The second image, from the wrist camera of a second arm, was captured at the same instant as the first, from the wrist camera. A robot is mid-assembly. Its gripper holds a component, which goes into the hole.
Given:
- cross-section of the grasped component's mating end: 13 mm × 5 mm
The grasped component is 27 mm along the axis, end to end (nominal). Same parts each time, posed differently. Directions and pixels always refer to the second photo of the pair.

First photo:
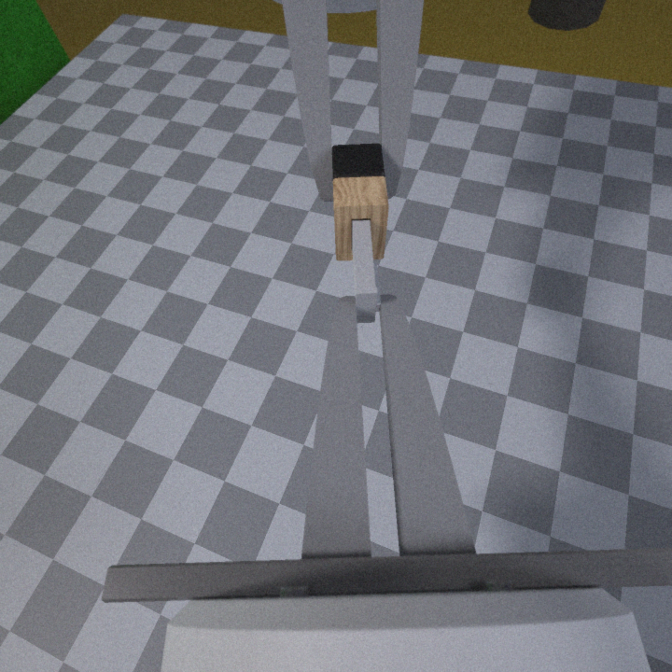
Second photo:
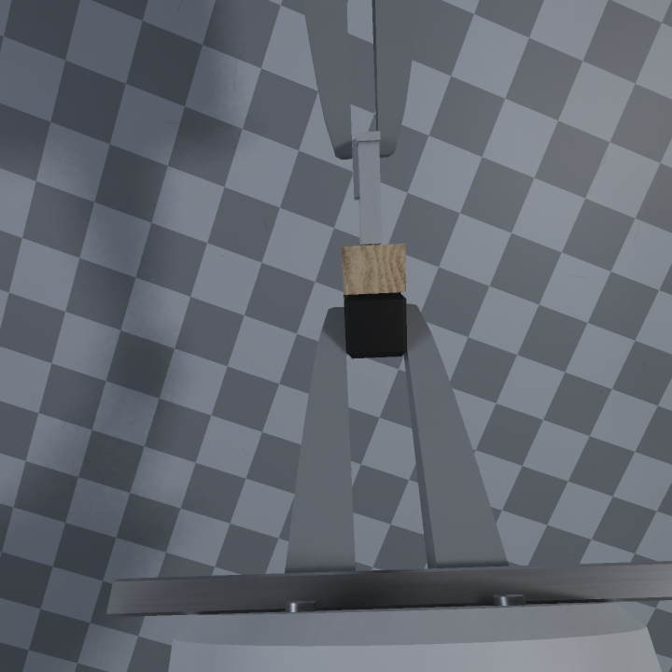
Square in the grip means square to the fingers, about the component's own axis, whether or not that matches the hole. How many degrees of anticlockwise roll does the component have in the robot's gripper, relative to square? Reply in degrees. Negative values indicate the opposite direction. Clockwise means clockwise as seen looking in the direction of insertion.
0
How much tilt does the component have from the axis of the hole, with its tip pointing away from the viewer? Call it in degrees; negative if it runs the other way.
0
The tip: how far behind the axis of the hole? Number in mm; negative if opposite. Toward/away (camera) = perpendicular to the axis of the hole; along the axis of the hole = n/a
0.0
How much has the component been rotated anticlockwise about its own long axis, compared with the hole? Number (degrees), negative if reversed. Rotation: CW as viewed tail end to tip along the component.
0
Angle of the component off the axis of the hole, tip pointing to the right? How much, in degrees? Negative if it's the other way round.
0
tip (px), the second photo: (370, 245)
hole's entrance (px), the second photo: (370, 245)
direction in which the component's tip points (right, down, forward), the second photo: [0.05, 0.98, 0.18]

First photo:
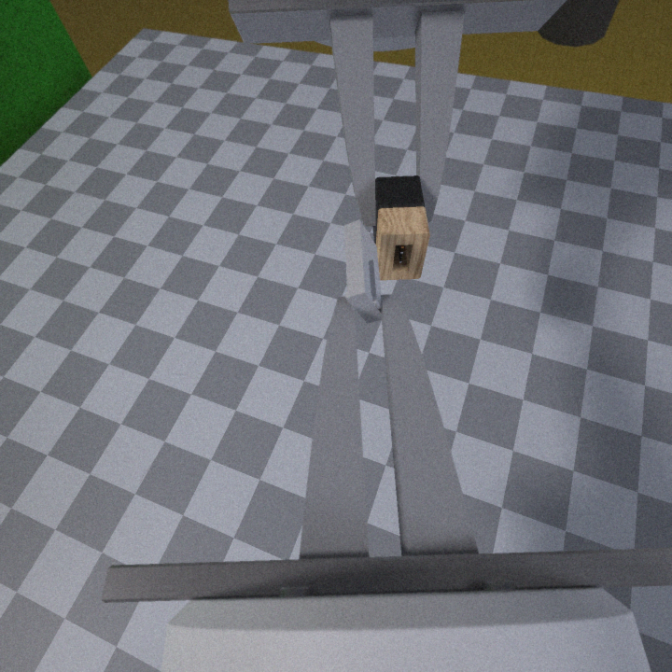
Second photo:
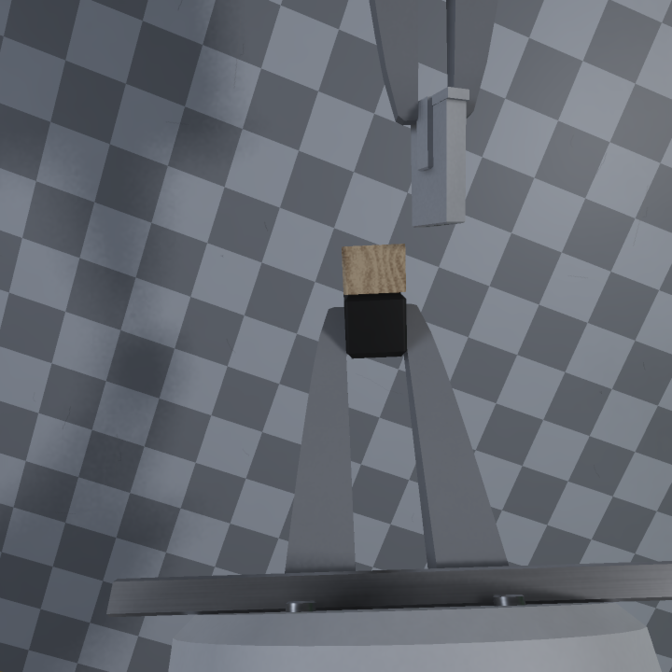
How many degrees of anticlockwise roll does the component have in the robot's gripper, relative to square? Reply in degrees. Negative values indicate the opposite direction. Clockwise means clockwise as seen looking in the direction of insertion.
25
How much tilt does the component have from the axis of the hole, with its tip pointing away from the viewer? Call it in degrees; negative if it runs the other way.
0
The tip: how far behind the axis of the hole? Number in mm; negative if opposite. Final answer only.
-14.0
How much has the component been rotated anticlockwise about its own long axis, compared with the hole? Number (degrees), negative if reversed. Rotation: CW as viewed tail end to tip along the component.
25
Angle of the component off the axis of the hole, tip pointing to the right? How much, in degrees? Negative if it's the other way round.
0
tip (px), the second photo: (437, 225)
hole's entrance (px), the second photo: (370, 245)
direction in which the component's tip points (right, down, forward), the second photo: [0.05, 0.98, 0.18]

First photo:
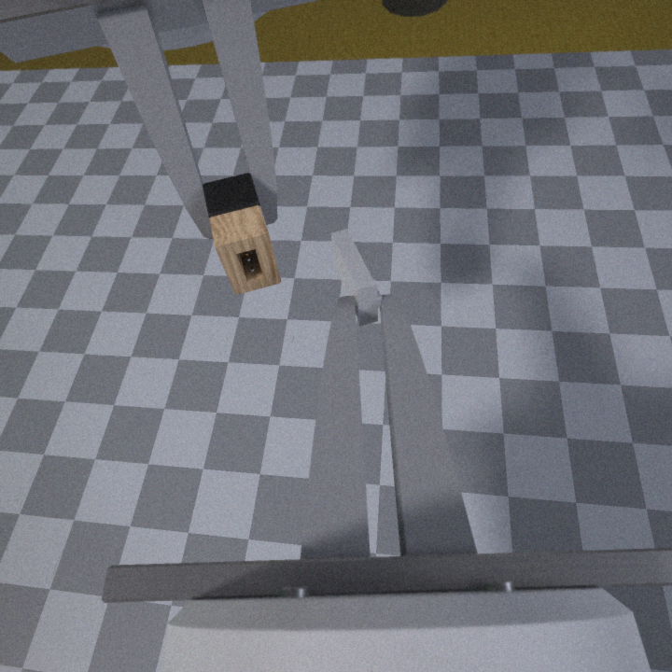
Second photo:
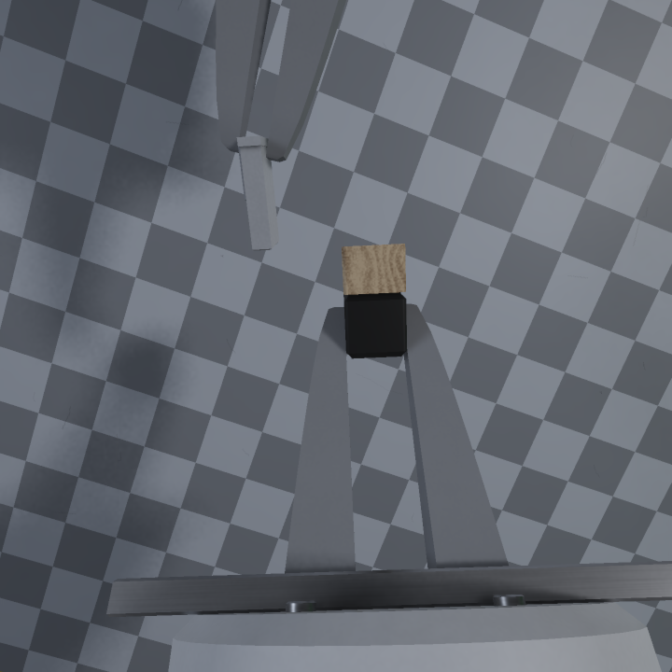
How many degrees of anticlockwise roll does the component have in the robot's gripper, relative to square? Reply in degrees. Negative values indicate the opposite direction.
3
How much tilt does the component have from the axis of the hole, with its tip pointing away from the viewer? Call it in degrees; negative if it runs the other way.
10
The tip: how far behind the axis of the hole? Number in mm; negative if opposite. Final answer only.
2.2
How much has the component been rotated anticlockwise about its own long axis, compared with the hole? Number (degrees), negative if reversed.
-1
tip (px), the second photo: (266, 246)
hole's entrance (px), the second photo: (370, 245)
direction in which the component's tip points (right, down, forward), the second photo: [0.06, 0.93, 0.36]

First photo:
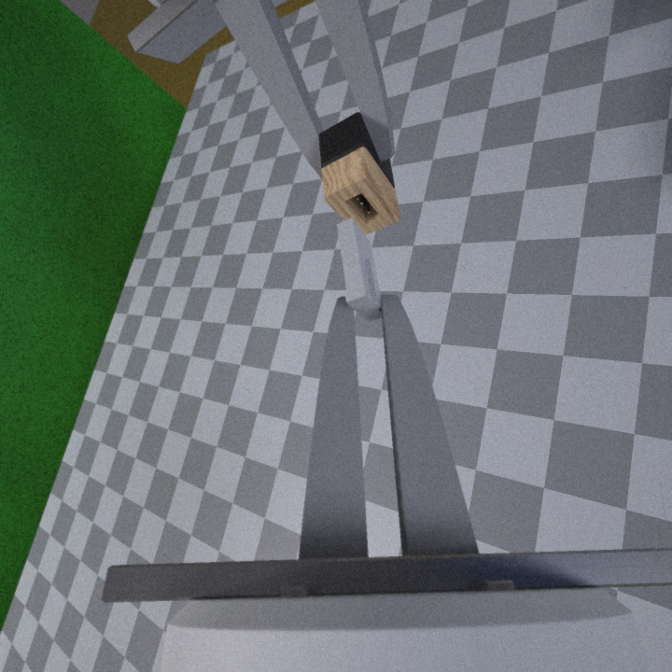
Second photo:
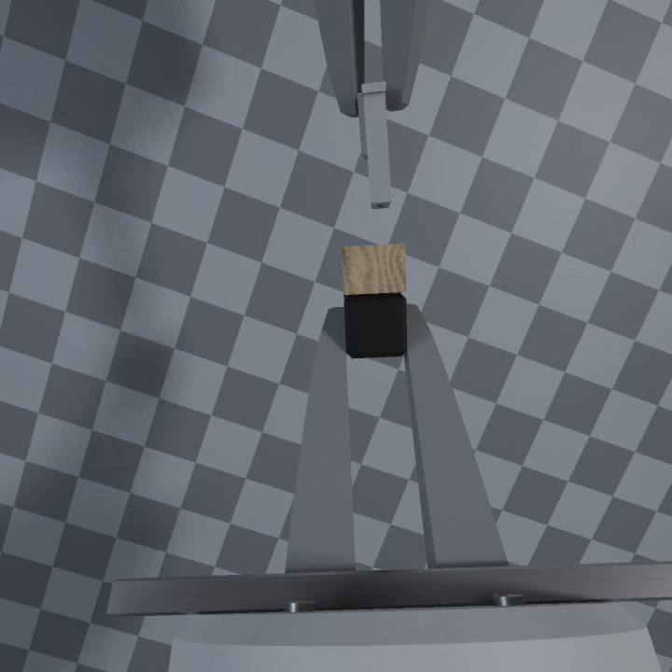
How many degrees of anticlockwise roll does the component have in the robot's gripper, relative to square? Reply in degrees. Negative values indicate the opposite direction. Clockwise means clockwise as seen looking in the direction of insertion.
26
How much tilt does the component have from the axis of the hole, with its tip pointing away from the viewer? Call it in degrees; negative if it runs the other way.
0
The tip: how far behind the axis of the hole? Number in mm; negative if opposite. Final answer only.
-3.4
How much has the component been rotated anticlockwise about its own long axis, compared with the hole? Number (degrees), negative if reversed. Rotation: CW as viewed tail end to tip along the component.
-4
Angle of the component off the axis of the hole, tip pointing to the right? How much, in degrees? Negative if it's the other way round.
2
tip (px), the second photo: (380, 206)
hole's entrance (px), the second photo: (370, 245)
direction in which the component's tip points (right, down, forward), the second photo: [0.08, 0.98, 0.18]

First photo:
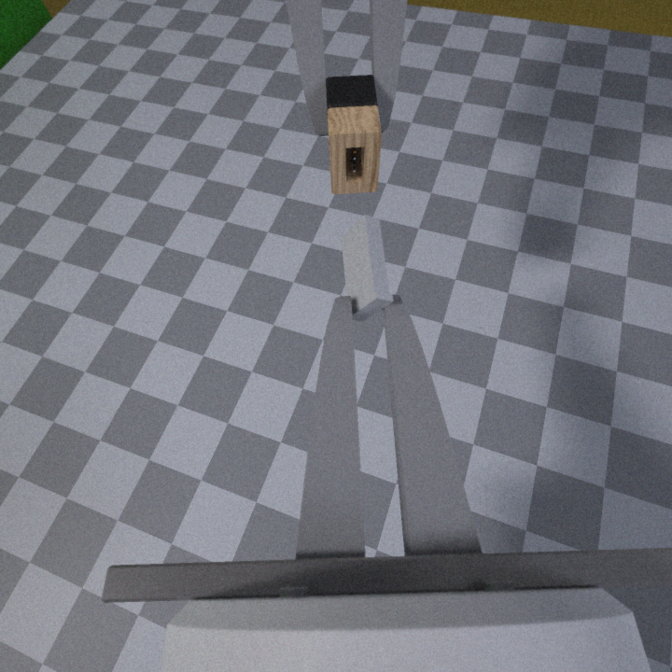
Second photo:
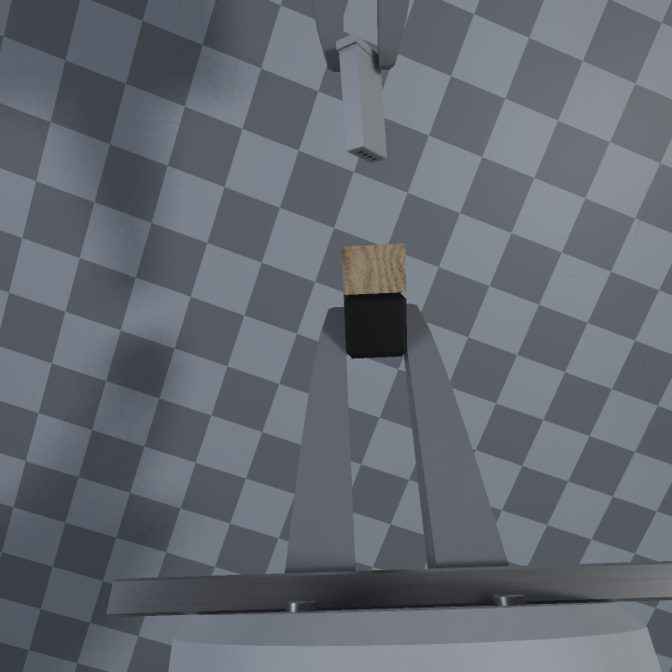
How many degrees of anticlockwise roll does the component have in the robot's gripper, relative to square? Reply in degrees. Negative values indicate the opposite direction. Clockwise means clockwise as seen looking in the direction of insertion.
-32
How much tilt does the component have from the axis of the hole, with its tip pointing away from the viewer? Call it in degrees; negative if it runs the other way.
-6
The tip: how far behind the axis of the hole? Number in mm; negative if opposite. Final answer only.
2.2
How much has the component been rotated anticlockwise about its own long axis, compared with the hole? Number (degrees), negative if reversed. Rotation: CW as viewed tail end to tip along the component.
-31
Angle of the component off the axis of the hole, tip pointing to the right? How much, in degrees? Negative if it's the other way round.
2
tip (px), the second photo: (367, 155)
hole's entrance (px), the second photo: (370, 245)
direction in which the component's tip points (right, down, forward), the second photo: [0.08, 0.99, 0.07]

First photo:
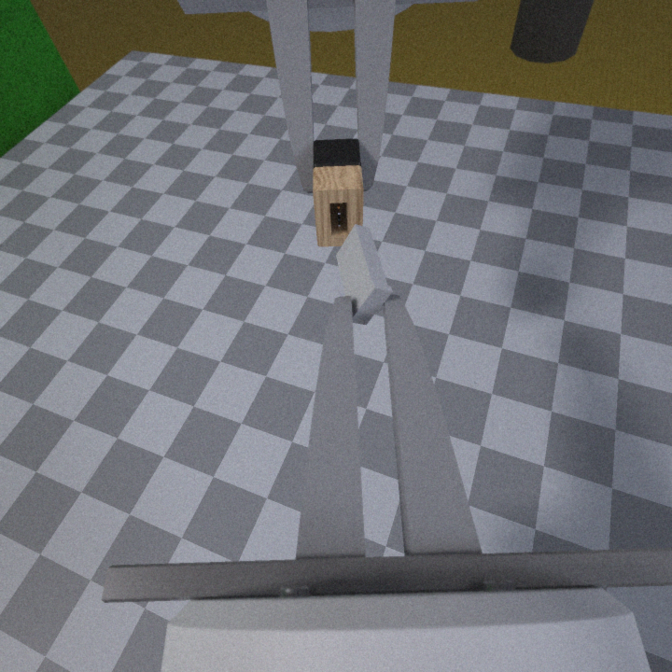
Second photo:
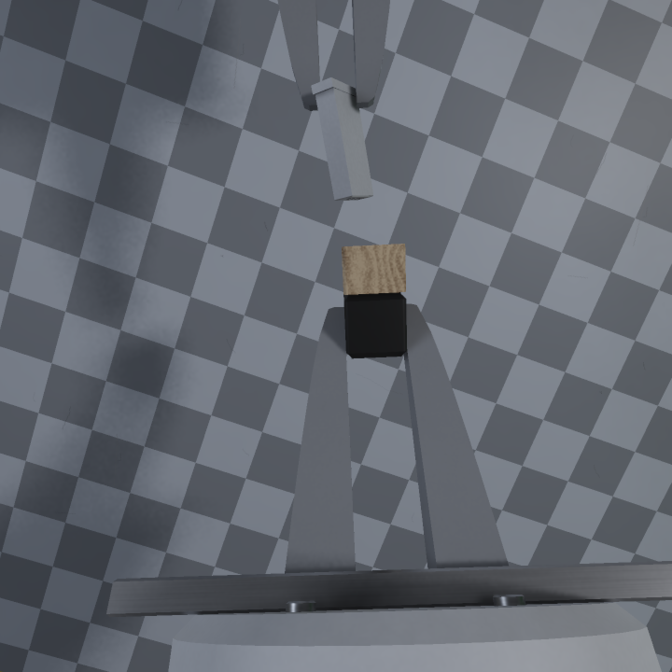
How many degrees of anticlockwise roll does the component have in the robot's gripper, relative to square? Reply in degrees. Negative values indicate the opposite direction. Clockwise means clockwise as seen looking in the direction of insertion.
-28
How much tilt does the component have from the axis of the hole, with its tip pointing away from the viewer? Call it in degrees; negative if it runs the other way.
2
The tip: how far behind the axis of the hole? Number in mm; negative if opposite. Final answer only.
-2.0
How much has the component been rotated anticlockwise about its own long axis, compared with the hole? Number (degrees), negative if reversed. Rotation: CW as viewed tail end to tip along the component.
-28
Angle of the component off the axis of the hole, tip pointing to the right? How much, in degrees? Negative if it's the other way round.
8
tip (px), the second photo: (354, 198)
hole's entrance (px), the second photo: (370, 245)
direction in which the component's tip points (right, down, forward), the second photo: [0.19, 0.96, 0.21]
